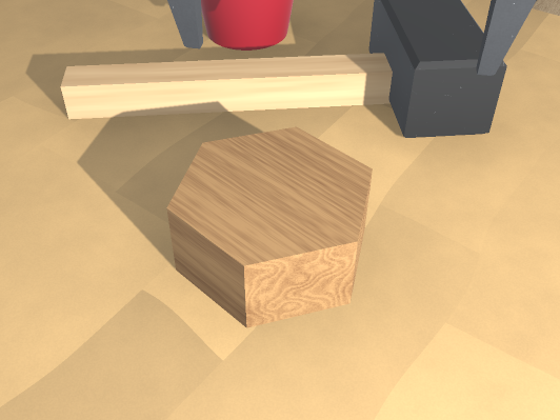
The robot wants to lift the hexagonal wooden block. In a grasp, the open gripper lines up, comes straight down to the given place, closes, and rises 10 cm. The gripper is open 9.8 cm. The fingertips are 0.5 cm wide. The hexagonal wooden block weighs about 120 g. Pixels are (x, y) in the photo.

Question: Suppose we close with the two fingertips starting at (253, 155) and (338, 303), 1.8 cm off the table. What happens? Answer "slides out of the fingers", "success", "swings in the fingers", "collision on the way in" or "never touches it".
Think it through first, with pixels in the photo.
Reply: Way in: clear.
The fingers overlap it by 1.9 cm from their tips.
Width at the pads: 7.8 cm
Once gripped, the pads press on it about 5° from head-on.
Weight: about 120 g
Center of mass: (273, 219), 0.7 cm horizontally from the middle of where it's gripped
The pads can hold that.
Answer: success
